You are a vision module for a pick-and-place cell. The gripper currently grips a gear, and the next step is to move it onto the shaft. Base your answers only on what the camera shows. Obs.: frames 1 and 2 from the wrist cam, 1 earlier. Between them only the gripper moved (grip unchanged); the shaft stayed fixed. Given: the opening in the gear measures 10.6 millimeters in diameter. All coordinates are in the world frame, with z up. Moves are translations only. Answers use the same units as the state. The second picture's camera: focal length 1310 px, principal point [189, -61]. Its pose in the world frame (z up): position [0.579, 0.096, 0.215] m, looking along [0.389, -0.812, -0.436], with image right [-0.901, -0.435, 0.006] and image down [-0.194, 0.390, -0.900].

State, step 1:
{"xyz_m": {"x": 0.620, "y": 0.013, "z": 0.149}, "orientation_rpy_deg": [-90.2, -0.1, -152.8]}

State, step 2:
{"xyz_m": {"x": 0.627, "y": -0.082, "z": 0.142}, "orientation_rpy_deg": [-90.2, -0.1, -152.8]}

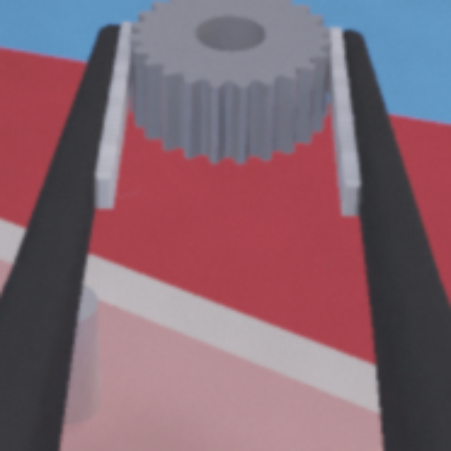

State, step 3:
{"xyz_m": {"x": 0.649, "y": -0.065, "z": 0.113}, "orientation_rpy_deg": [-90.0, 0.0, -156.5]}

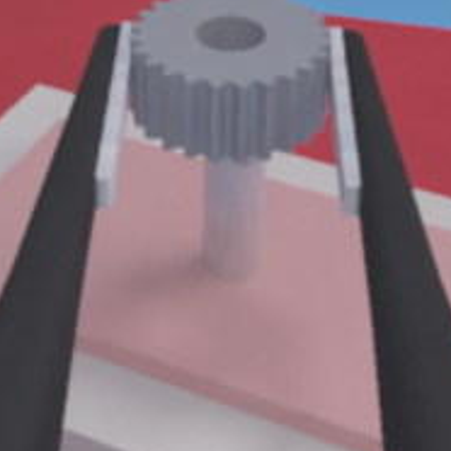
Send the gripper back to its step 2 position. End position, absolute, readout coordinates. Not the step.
{"x": 0.627, "y": -0.082, "z": 0.142}

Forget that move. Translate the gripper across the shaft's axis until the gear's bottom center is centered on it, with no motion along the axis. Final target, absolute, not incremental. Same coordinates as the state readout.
{"x": 0.651, "y": -0.074, "z": 0.113}

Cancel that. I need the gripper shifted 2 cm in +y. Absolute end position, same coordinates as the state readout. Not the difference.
{"x": 0.649, "y": -0.045, "z": 0.113}
